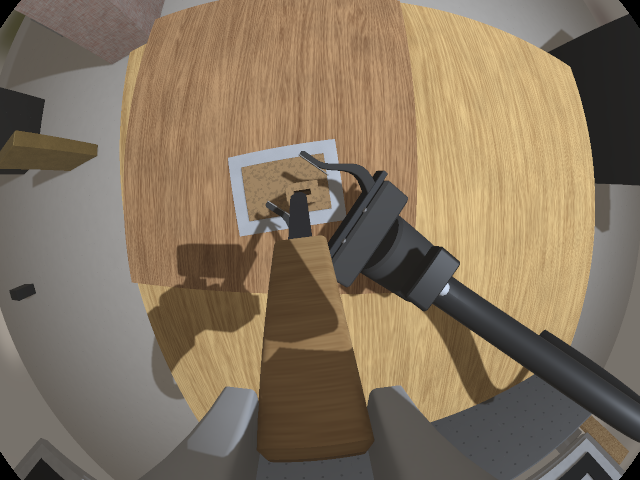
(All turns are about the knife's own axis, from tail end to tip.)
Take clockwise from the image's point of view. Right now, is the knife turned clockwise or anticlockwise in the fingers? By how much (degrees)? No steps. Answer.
6° anticlockwise
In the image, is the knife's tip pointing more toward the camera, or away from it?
Away
